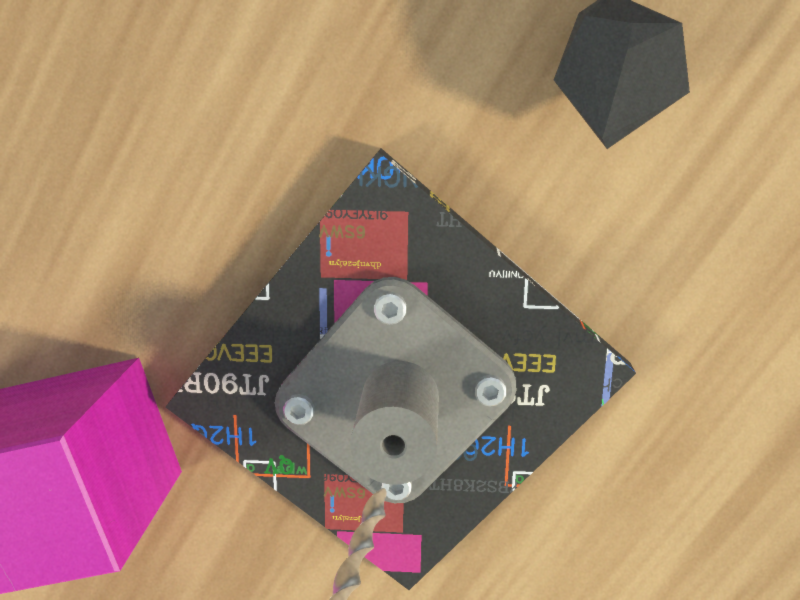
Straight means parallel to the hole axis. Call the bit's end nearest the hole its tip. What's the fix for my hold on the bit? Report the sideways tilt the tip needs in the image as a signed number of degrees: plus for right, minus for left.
-7°
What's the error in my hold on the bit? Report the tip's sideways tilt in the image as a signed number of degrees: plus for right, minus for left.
7°
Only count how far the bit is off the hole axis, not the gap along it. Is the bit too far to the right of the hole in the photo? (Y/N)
N
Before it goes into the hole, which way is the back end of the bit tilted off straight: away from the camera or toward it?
The back end is tilted 2° toward the camera.
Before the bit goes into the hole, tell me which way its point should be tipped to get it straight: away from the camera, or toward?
Toward
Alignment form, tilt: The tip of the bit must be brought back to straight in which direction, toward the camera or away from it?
The tip must be brought back 2° toward the camera.
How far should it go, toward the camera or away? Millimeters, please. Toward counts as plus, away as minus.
-3.0 mm
